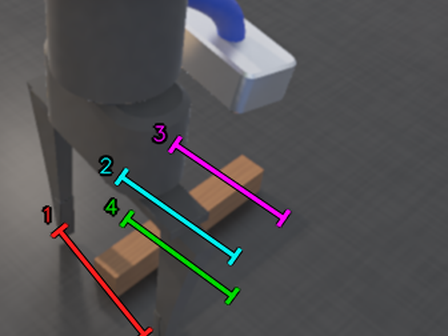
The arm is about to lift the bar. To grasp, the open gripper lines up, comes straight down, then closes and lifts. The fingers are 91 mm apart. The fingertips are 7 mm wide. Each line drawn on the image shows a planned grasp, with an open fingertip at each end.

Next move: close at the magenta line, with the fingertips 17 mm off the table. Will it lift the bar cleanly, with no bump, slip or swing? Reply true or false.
true
